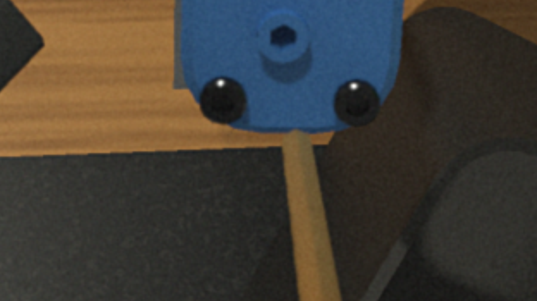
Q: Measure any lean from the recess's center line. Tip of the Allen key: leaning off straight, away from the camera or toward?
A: Away
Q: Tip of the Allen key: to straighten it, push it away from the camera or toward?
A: Toward
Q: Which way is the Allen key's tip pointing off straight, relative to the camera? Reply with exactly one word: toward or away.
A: away
